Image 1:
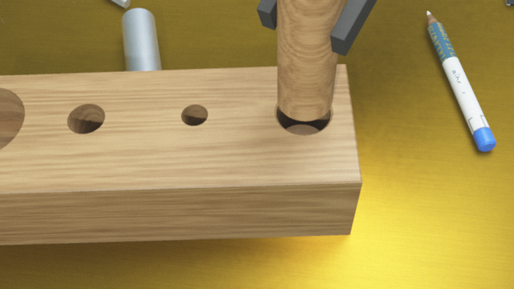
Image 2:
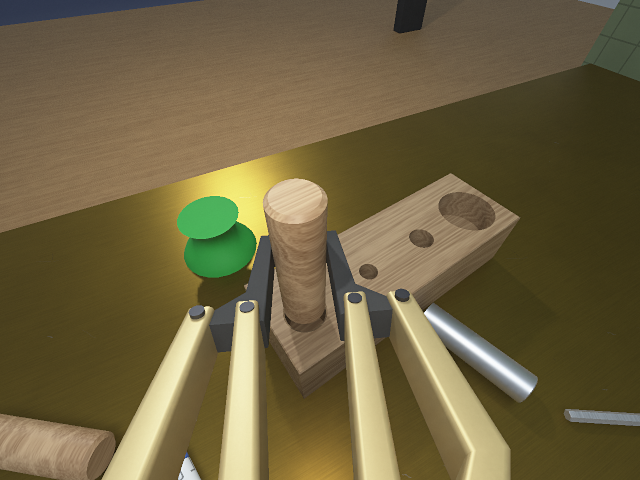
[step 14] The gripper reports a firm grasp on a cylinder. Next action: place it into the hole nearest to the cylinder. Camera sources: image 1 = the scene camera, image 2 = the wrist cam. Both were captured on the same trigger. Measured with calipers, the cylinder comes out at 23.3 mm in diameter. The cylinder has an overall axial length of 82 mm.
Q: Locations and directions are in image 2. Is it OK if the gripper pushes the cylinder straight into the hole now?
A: Yes. It's lined up and straight, so push it straight in.
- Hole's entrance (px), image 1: [303, 111]
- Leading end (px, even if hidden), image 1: [304, 102]
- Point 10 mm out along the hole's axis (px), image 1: [304, 97]
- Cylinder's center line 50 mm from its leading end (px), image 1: [309, 13]
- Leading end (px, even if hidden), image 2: [304, 305]
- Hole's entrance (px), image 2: [305, 311]
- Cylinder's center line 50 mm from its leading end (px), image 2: [299, 251]
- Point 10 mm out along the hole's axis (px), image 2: [304, 302]
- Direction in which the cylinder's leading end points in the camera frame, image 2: [0.00, 0.64, 0.77]
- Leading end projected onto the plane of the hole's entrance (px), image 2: [305, 311]
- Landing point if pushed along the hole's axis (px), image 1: [304, 111]
